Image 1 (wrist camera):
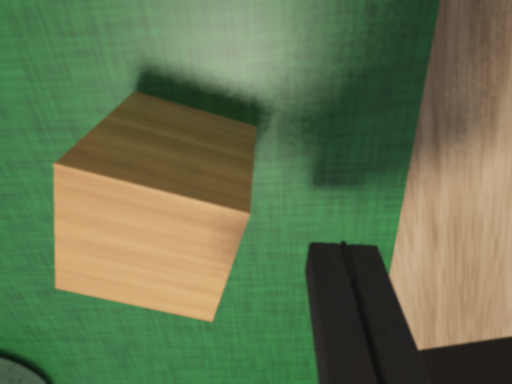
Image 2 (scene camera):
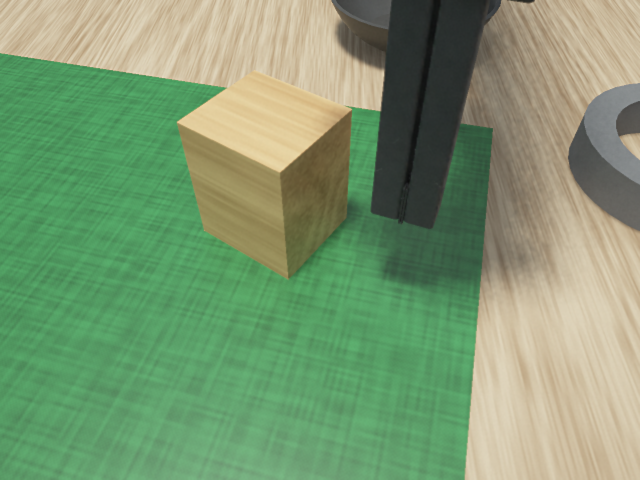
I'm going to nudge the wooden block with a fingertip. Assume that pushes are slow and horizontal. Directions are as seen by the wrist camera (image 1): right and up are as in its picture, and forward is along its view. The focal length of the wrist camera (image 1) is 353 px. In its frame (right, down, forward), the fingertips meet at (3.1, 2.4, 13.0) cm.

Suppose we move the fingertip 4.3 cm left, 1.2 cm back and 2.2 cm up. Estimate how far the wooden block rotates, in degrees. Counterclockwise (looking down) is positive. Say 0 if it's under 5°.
23
